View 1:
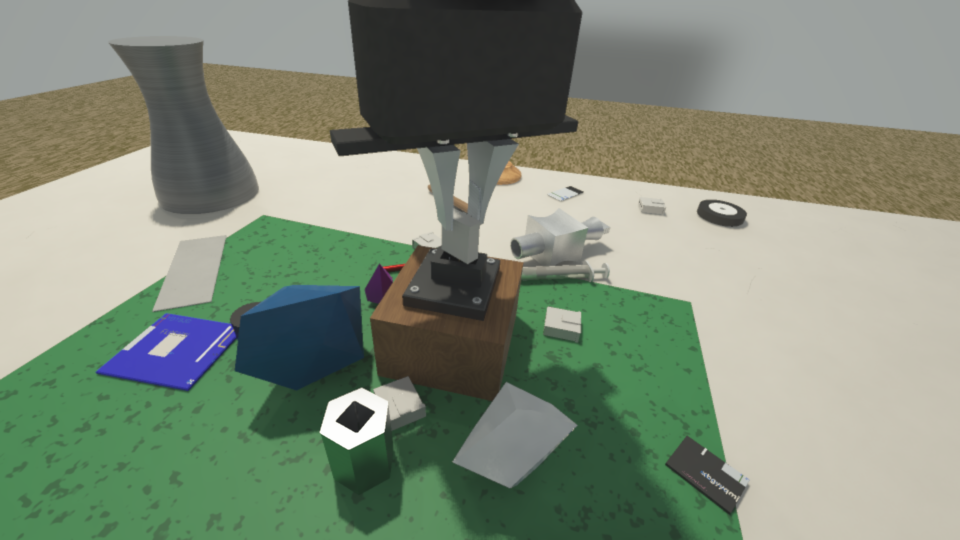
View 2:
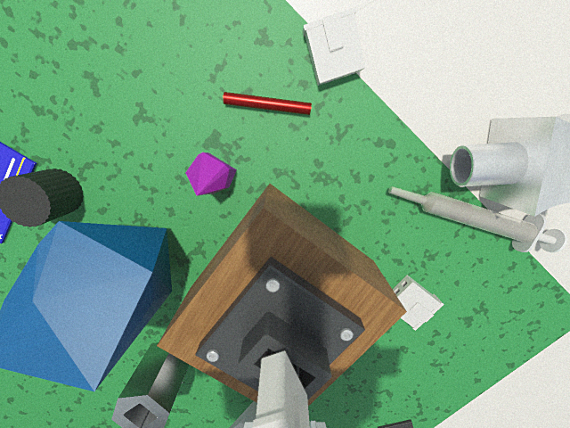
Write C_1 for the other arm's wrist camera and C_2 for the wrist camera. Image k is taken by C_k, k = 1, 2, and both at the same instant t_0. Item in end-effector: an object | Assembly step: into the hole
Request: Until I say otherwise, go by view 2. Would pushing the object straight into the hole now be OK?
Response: Not yet. Roll the object 30° counterclockwise, as seen from its rear end. Then slide it straight in.

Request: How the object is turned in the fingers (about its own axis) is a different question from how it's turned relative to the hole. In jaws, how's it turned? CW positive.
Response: -22°

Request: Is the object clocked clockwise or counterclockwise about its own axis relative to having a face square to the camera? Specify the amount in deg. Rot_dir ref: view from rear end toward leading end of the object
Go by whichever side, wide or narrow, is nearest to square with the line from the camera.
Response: Counterclockwise, 22°
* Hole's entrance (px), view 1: [459, 257]
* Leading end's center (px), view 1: [459, 253]
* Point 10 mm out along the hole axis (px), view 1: [459, 242]
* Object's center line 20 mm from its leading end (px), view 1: [460, 223]
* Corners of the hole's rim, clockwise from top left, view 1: [443, 250], [479, 256], [475, 264], [439, 258]
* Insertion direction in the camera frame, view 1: [-0.04, 0.82, 0.57]
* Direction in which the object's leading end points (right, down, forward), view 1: [-0.04, 0.82, 0.57]
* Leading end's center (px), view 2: [285, 376]
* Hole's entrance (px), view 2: [285, 371]
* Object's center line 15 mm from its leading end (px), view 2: [285, 418]
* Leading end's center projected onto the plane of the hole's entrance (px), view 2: [285, 370]
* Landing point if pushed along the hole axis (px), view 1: [459, 257]
